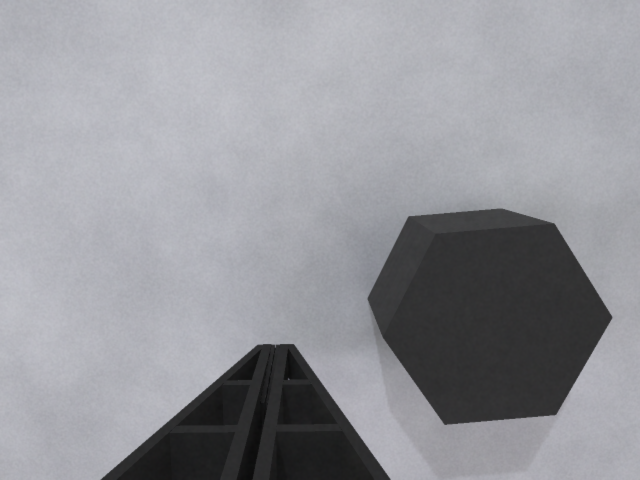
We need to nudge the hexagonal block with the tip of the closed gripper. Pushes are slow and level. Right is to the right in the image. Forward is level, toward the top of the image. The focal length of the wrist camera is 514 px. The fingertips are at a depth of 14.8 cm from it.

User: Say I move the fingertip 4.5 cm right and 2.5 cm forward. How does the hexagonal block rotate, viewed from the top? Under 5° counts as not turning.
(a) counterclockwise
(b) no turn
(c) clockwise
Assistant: c

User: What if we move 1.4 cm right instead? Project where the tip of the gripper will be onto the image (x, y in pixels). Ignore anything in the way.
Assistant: (325, 357)
